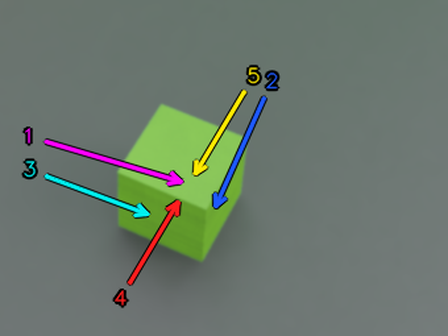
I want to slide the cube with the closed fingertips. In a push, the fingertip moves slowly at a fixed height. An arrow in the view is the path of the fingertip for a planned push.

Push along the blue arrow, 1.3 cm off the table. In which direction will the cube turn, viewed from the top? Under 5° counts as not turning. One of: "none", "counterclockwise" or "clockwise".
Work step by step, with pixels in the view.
The push goes from (264, 98) to (215, 206).
In the view, it goes mostly down.
The center of mass is at (181, 183). Projected to the push's height, it's at (181, 189).
The push's line passes right of the center of mass.
Pushing down, right of the center of mass, turns it clockwise.
Answer: clockwise
